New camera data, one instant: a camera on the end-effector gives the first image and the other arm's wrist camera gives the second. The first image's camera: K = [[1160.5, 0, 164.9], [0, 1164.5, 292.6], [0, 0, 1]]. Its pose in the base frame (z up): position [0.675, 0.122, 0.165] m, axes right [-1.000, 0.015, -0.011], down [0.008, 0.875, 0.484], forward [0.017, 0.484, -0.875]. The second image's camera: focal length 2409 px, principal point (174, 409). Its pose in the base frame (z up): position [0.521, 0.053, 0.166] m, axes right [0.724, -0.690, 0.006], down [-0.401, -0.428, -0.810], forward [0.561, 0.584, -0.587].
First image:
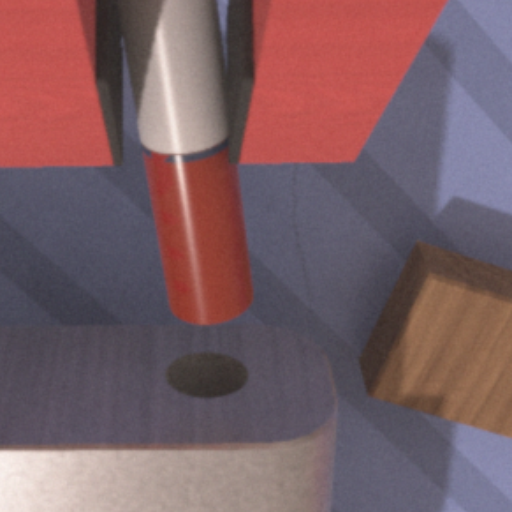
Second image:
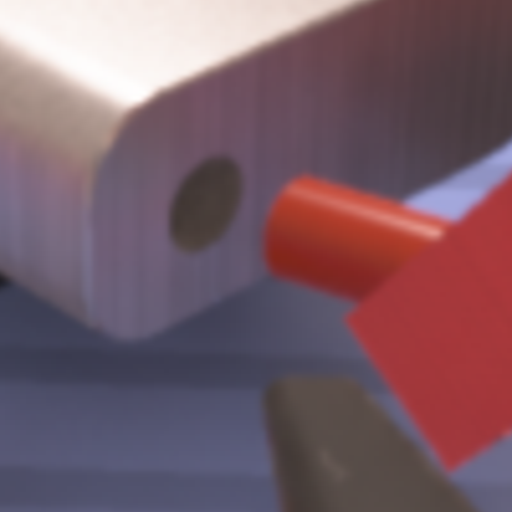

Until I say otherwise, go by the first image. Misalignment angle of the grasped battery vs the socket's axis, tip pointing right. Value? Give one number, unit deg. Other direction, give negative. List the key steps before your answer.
Tip at (211, 301)
30 mm back along its center line: (178, 77)
If it were straight, that would be at (213, 65)
The difference has a component of 34.3 px left
At about 9.09 px/mm, that's 34.3 / 9.09 = 3.8 mm
Its back end leans asin(3.8 / 30) = 7° that way, so its tip points right
=> 7
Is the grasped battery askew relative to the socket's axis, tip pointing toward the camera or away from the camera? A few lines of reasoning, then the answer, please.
If it were straight, the grasped battery would be seen about 61° from end-on
It's seen about 55° from end-on
Its back end leans 61 - 55 = 6° toward the camera, so its tip points away from the camera
=> away
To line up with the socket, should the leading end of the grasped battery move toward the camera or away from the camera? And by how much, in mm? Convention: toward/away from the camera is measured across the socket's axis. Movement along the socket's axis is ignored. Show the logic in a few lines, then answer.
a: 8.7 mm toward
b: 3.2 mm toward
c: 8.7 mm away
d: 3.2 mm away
The first image: tip at (211, 301), socket at (206, 374)
The second image: tip at (292, 227), socket at (206, 204)
Let g be the gap along the axis, d the offset away from the first image's camera, and s the offset to the right in the first image
s ≈ 0.6 mm
In the first image it looks 9.0 mm out along the axis: 0.84 g + 0.54 d = 9.0
In the second image it looks -2.1 mm across the axis (down is positive): 0.78 d + 0.63 s = -2.1
Solving: g = 12.8 mm, d = -3.2 mm
=> d
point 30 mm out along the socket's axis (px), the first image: (207, 161)
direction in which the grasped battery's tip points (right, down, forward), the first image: [0.14, 0.81, 0.56]
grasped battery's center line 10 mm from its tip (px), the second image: (374, 253)
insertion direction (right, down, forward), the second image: [-0.69, -0.43, 0.58]
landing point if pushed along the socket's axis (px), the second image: (202, 180)
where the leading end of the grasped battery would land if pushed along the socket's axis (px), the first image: (211, 387)
